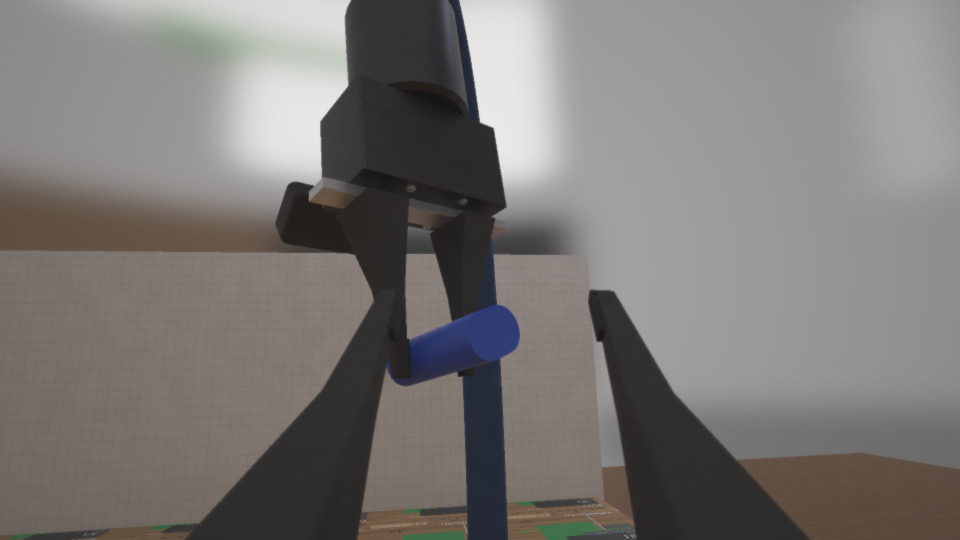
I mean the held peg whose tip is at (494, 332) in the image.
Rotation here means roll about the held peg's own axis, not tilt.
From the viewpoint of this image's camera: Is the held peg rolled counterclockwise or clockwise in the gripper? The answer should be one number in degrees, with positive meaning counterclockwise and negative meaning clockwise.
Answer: 20
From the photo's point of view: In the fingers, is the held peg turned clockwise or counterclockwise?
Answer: counterclockwise
